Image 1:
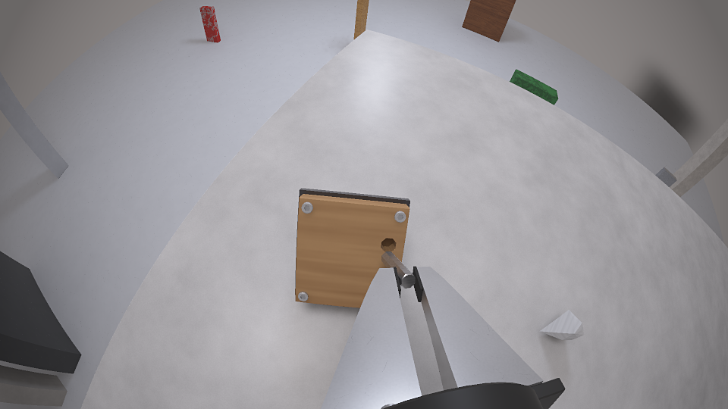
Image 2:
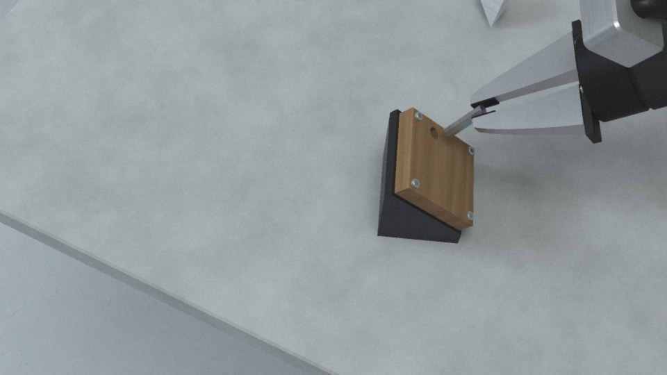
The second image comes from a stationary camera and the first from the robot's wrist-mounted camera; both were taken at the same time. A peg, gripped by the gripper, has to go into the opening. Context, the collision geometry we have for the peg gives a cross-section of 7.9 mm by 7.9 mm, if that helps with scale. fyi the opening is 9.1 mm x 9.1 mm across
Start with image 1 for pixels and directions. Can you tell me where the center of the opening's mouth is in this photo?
(388, 245)
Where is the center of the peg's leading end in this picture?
(387, 257)
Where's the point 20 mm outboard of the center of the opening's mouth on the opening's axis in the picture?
(392, 257)
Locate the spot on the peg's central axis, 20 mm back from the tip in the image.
(398, 270)
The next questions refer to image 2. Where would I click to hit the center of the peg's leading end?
(446, 133)
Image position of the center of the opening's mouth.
(434, 133)
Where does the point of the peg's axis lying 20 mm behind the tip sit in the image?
(467, 119)
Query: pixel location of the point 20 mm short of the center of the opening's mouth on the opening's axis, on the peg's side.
(456, 123)
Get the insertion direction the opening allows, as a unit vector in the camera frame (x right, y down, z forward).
[-0.69, 0.29, 0.66]
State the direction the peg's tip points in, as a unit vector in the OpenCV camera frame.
[-0.67, 0.46, 0.58]
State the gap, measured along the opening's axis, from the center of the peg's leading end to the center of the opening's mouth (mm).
6.9
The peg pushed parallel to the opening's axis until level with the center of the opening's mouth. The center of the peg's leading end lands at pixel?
(439, 137)
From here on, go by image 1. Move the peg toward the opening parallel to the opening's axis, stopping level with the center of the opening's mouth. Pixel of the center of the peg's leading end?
(386, 253)
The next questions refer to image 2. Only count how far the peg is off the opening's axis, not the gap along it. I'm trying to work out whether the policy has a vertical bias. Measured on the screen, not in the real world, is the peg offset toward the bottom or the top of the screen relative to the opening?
Bottom
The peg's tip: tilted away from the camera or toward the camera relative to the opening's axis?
Toward
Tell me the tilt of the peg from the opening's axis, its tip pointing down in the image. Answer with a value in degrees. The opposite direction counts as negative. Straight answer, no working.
10
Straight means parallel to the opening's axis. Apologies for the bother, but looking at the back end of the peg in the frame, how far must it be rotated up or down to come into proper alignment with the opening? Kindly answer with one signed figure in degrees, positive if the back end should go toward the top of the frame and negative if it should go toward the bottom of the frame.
-10°
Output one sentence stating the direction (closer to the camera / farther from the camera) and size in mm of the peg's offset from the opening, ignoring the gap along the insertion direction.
The peg is 3.6 mm farther from the camera.
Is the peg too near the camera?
No
